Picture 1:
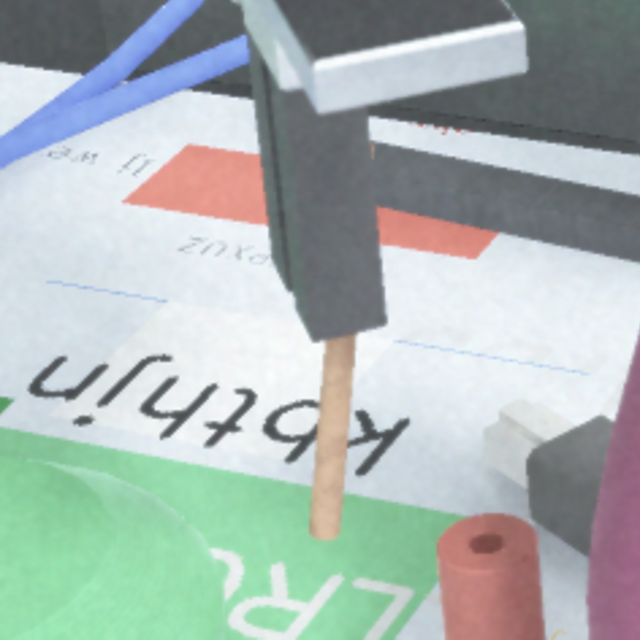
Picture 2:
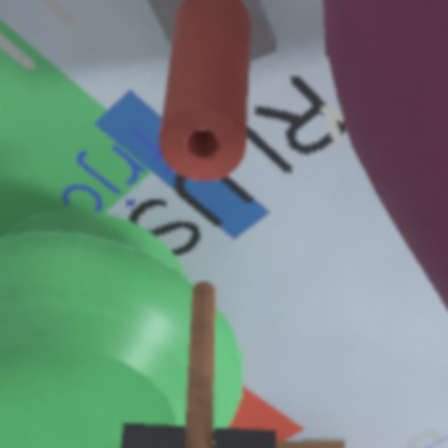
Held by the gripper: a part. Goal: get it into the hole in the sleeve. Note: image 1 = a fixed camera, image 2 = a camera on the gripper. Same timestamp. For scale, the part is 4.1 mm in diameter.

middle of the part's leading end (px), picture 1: [324, 531]
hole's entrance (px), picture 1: [486, 541]
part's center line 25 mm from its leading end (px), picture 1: [338, 369]
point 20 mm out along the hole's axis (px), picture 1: [476, 418]
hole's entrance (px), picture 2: [202, 145]
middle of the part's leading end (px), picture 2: [203, 291]
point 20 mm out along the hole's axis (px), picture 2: [194, 228]
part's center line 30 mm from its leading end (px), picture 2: [199, 405]
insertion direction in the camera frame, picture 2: [0.04, -0.80, 0.60]
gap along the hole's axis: 9.4 mm
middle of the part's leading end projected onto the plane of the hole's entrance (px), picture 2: [206, 254]
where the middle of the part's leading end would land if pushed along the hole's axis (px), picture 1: [331, 589]
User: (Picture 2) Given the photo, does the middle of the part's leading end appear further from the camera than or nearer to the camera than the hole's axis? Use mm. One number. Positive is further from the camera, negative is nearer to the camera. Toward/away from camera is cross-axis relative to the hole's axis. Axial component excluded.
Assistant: +22.2
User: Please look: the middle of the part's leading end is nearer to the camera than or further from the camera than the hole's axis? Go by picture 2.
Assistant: further
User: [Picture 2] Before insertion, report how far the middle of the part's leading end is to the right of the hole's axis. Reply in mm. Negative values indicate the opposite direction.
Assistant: +2.2
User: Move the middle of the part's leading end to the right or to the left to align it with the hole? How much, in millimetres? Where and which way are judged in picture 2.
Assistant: left, 2.2 mm
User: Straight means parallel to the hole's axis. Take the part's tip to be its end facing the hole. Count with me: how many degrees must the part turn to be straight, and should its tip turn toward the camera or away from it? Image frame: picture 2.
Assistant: 9.4 degrees, toward the camera.
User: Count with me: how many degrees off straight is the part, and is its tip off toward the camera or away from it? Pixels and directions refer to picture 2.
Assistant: 9.4 degrees, away from the camera.
